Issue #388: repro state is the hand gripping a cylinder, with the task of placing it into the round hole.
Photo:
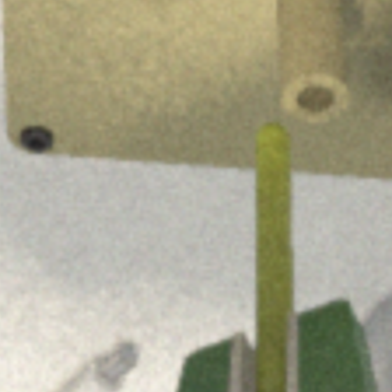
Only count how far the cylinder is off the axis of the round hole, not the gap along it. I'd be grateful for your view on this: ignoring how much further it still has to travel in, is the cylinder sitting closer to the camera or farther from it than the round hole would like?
farther

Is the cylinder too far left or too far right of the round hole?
left

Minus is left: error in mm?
-6.4 mm

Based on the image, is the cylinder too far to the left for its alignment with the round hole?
Yes
